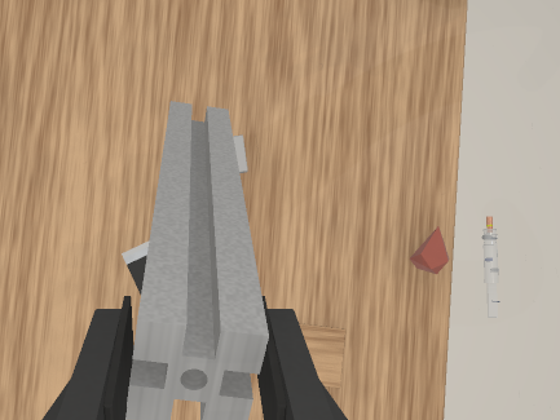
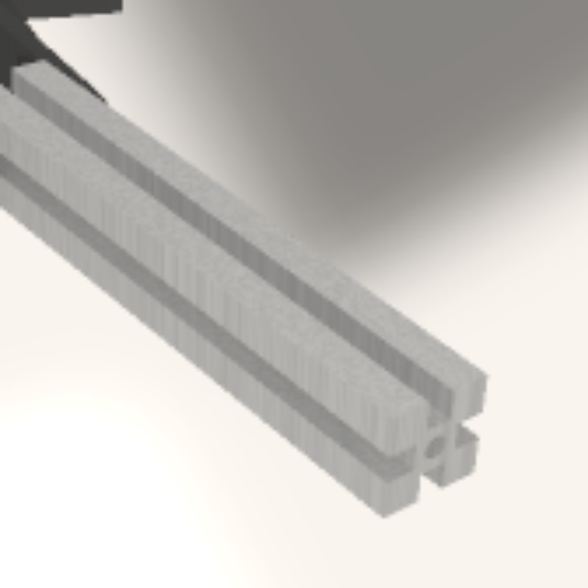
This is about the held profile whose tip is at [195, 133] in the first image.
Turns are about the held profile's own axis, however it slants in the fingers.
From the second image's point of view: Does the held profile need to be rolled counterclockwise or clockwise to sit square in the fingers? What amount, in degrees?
Clockwise, 8.3°
